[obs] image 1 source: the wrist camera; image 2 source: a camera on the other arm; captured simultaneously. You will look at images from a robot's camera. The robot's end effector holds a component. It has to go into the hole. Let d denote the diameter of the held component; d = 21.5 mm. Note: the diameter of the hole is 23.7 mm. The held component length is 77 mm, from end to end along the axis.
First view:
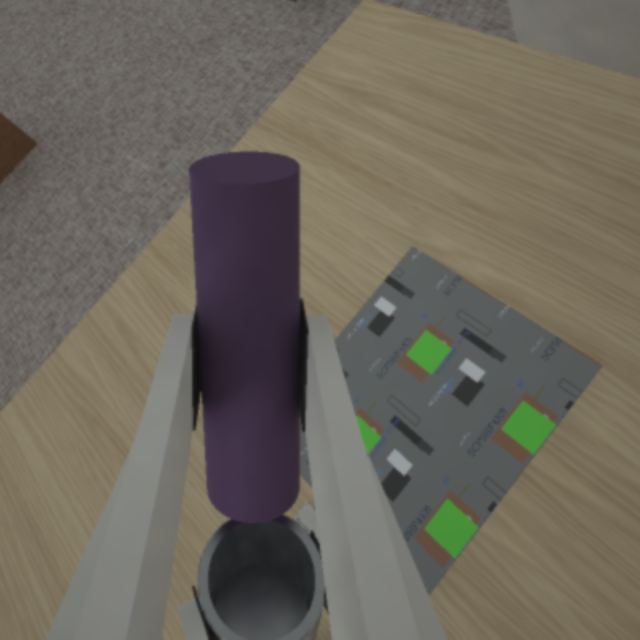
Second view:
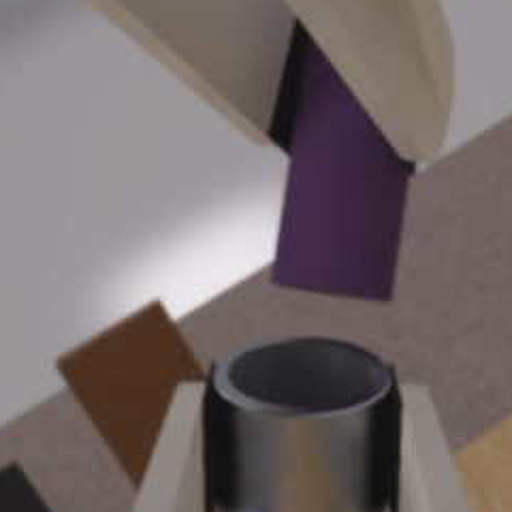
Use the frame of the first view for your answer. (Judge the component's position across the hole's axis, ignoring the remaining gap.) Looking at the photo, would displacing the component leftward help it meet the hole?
No
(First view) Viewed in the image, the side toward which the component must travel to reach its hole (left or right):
Right
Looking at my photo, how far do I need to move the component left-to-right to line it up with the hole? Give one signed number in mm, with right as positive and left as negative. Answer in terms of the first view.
+1.7 mm
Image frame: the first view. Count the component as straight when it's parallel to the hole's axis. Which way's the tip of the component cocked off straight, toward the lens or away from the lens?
Toward
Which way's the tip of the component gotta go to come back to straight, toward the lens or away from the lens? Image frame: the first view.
Away
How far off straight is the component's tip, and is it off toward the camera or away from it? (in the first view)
25°, toward the camera
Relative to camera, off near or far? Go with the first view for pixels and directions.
Far
